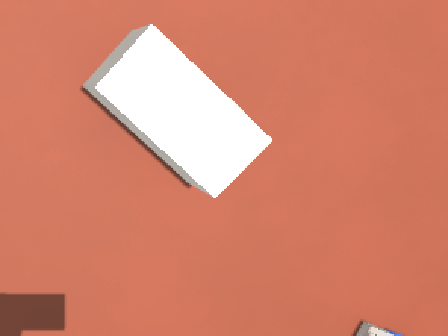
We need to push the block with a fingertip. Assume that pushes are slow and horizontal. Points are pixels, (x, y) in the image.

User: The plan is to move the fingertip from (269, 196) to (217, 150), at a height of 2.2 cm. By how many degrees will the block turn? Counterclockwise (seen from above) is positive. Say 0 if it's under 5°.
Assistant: 0
